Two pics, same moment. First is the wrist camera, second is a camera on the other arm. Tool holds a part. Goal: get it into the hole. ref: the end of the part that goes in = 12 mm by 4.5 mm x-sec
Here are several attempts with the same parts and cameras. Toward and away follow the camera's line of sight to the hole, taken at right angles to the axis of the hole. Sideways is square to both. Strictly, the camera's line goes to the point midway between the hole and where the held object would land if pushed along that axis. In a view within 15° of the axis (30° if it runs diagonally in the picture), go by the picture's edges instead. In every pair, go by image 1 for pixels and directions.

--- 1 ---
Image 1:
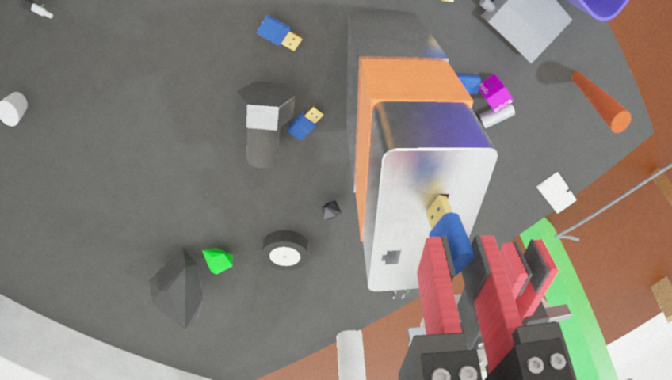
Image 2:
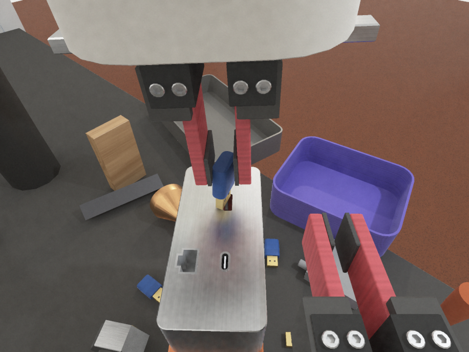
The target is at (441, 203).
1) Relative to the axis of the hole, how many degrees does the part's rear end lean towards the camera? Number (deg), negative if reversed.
-2
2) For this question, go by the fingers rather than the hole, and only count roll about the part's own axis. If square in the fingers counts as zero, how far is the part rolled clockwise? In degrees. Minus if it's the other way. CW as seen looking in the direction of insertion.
22
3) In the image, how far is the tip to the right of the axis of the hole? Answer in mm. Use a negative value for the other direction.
-3
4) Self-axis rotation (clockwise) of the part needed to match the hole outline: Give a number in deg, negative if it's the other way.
-22
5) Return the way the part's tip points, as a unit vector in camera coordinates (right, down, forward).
[-0.10, -0.69, 0.71]

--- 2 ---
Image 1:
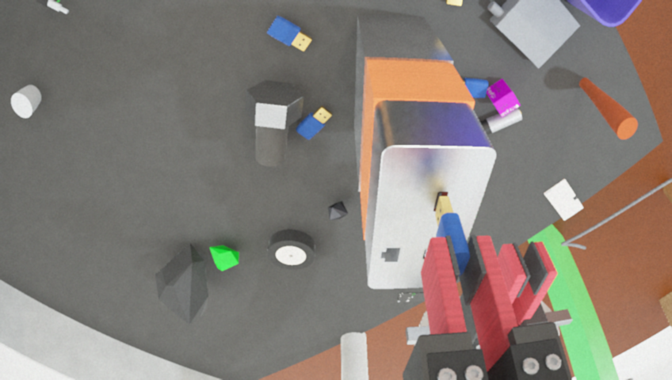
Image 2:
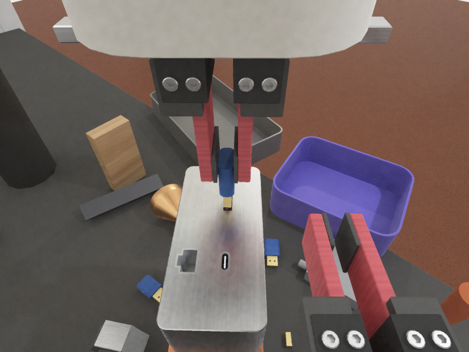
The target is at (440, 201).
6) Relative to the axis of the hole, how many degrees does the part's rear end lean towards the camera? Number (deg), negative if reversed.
0
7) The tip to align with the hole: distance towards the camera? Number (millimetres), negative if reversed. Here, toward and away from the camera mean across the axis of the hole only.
0
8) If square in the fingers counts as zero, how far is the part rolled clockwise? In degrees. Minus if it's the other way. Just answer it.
0
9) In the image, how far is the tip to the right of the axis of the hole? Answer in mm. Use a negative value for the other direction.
0
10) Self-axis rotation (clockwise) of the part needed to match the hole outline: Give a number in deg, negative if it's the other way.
0
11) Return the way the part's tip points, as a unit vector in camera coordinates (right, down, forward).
[0.00, -0.68, 0.74]

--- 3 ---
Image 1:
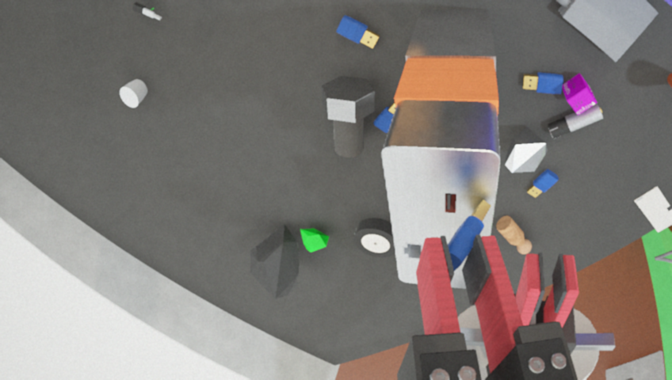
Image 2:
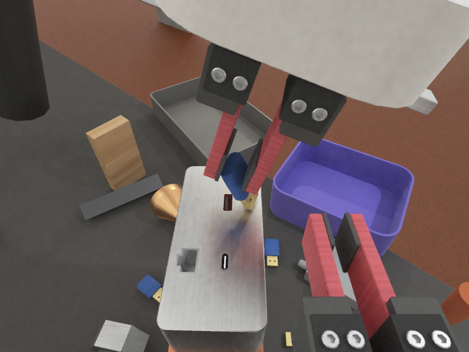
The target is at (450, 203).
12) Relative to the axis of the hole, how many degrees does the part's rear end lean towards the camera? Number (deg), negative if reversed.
-1
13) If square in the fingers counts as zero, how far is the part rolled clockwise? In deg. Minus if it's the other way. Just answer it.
9
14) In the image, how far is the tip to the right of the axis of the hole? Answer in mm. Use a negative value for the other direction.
14
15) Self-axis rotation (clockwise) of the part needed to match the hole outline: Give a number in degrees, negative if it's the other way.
-23
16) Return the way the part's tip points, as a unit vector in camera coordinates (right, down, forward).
[0.61, -0.63, 0.49]

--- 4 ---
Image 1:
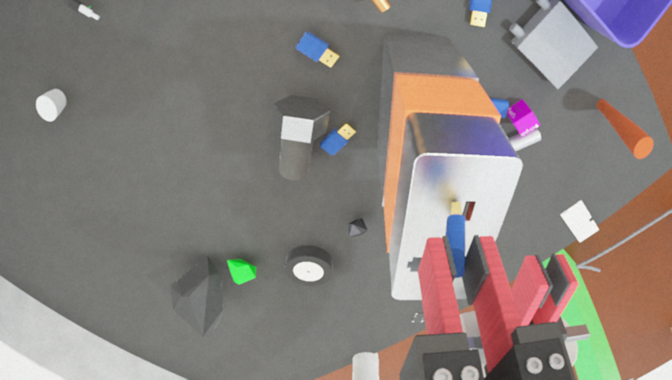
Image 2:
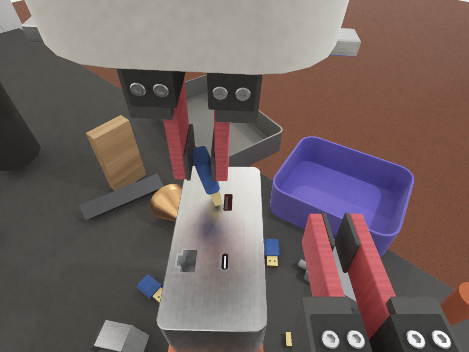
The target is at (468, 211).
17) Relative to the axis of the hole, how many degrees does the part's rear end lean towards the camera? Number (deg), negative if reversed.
9
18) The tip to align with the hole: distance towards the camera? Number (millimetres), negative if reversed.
-4
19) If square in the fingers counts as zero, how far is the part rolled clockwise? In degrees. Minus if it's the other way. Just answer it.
-12
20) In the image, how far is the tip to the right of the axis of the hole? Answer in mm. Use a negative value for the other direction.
-5
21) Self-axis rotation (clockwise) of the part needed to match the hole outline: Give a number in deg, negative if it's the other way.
13
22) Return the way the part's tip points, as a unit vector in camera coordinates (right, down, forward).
[0.27, -0.56, 0.79]
